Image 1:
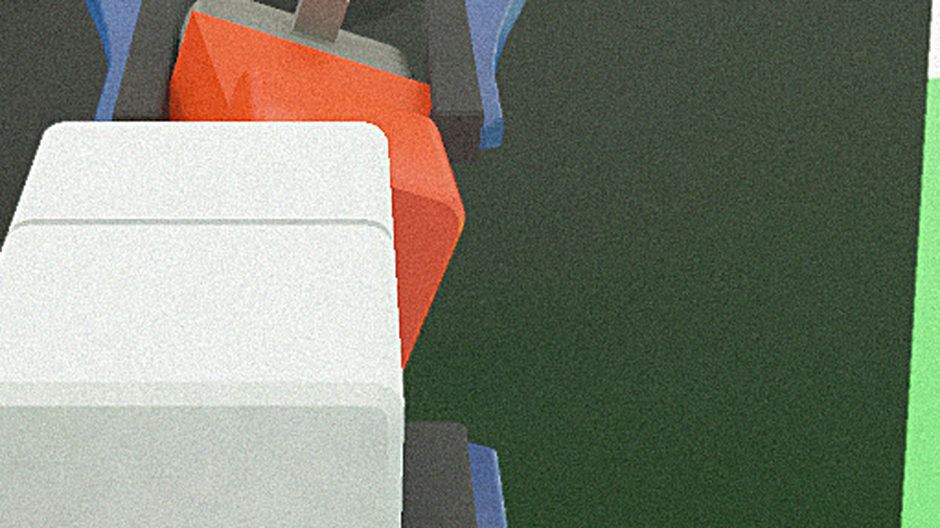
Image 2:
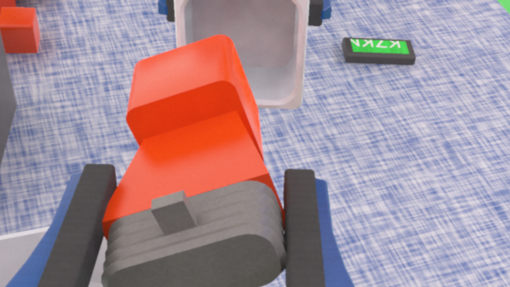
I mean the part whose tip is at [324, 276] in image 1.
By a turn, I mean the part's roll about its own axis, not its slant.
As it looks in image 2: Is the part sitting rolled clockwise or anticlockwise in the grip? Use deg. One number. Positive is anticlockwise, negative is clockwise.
19
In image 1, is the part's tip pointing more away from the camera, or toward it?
Toward
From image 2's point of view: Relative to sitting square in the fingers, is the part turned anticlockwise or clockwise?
Anticlockwise
